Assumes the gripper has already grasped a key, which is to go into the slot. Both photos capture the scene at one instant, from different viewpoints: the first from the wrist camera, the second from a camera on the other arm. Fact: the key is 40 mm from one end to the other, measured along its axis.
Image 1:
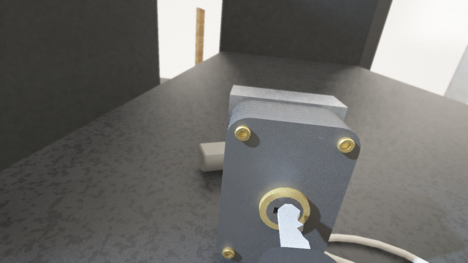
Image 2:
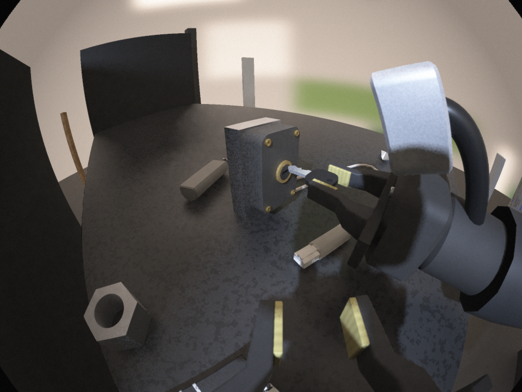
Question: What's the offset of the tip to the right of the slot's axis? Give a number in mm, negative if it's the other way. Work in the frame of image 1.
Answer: 1.6
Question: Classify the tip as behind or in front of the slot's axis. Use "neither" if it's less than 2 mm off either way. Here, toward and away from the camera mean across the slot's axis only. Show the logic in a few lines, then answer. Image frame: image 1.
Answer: Image 1: tip at (288, 206), slot at (284, 211)
Image 2: tip at (289, 167), slot at (285, 172)
Let g be the gap along the axis, d the offset away from image 1's camera, and s the offset to the right in image 1
s ≈ 1.6 mm
In image 1 it looks -1.4 mm out along the axis: 0.68 g + 0.74 d - 0.01 s = -1.4
In image 2 it looks -4.5 mm across the axis (down is positive): 0.63 d - 0.78 s = -4.5
Solving: g = 3.6 mm, d = -5.2 mm
Answer: in front
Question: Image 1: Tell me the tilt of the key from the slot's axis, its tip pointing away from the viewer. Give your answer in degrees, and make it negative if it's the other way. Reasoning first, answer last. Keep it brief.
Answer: If it were straight, the key would be seen about 42° from end-on
It's seen about 39° from end-on
Its tail end leans 42 - 39 = 3° toward the viewer, so its tip points away from the viewer
Answer: 3
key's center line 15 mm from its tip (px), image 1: (294, 241)
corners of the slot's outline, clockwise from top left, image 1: (274, 207), (296, 209), (294, 216), (272, 213)
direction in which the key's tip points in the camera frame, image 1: [0.10, -0.36, 0.93]
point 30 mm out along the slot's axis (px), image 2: (317, 185)
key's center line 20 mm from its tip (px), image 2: (310, 175)
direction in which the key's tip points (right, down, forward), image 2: [-0.70, -0.37, 0.61]
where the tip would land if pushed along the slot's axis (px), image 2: (285, 166)
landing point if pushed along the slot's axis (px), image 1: (286, 200)
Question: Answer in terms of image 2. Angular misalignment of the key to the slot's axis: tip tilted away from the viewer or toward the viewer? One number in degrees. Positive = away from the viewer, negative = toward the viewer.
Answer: 2
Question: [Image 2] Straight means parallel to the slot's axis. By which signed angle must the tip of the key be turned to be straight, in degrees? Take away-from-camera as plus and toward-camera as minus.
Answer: -2°
